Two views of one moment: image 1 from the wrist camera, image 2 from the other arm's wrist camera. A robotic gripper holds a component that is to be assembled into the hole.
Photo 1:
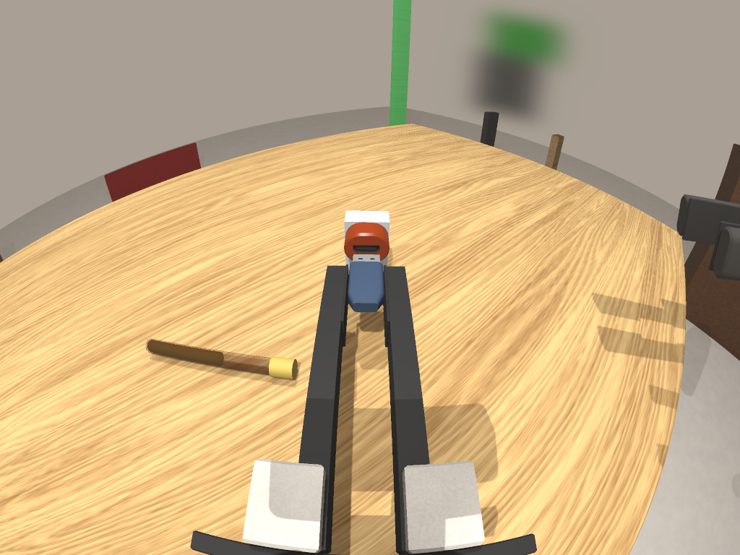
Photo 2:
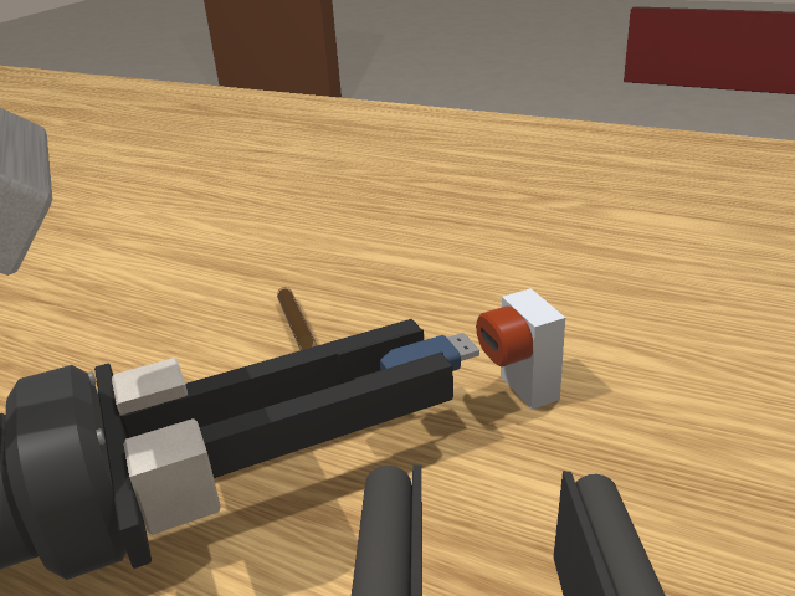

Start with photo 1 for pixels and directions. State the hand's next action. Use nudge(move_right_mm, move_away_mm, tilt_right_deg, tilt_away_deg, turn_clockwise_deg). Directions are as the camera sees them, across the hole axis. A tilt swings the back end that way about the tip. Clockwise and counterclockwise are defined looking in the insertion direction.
nudge(-0.2, 0.0, 0, 0, 0)
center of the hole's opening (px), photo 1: (366, 249)
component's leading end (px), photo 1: (366, 257)
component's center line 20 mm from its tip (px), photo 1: (365, 281)
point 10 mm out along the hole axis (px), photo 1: (366, 259)
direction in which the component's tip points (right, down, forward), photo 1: [0.00, -0.63, 0.78]
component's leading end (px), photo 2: (471, 345)
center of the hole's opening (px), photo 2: (489, 339)
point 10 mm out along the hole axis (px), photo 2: (467, 346)
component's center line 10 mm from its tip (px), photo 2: (449, 352)
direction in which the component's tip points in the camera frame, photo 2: [0.92, -0.25, 0.31]
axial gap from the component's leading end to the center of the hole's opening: 8.1 mm
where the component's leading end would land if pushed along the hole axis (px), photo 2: (489, 340)
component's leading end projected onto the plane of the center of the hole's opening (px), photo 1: (366, 249)
